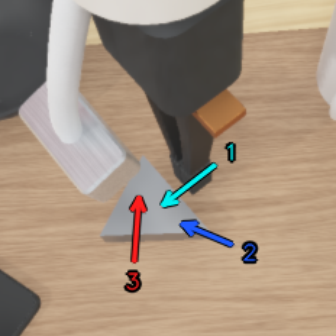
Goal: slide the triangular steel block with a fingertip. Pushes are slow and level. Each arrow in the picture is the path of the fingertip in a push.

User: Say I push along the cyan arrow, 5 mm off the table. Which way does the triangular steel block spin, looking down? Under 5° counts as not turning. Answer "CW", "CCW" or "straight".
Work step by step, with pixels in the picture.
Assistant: The push goes from [214, 165] to [163, 204].
In the picture, it goes mostly left.
The center of mass is at [152, 210].
The push's line passes through the center of mass.
Pushing left, through the center of mass, slides it with almost no turn.
Answer: straight
